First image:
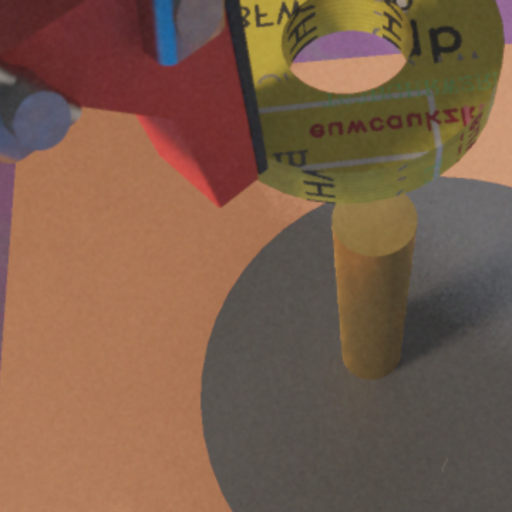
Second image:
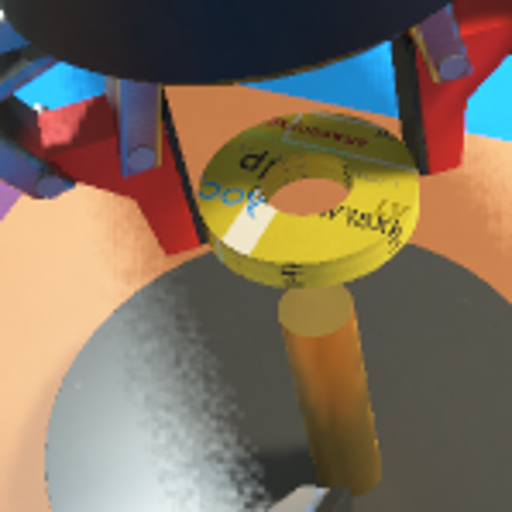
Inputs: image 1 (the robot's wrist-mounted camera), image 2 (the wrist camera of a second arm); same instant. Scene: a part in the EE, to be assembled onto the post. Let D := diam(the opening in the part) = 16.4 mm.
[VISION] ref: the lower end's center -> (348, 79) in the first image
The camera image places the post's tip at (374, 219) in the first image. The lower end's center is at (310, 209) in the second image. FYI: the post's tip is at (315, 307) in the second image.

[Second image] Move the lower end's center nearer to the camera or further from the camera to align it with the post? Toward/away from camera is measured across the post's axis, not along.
Further
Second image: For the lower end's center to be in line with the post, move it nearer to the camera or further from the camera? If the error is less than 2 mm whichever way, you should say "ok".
Further
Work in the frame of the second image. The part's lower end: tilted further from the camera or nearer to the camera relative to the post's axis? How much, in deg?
Nearer, 1°
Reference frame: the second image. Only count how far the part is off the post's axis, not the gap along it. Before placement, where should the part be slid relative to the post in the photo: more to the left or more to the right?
It should be slid more to the left.
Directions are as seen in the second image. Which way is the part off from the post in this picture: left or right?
right
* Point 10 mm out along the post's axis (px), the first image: (375, 180)
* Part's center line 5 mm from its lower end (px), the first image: (347, 47)
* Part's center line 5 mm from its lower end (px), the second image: (308, 188)
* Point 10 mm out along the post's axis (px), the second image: (308, 272)
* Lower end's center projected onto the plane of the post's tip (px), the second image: (329, 317)
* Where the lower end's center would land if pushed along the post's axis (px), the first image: (352, 214)
